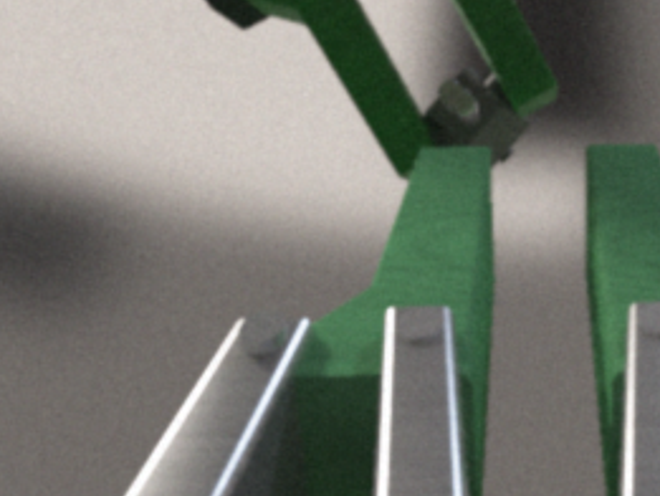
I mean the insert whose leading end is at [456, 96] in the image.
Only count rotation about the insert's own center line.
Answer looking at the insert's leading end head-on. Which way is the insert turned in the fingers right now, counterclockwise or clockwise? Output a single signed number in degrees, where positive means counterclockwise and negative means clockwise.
+18
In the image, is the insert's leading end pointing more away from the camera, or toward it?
toward
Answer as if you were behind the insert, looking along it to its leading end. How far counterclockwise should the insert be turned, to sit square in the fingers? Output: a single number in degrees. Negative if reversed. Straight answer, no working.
+18
